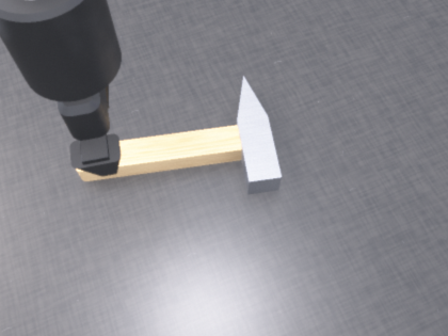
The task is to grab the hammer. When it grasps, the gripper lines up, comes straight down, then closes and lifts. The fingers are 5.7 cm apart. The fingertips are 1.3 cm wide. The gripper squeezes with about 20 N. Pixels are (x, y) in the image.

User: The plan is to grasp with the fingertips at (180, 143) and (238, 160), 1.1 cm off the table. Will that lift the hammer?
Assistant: No.
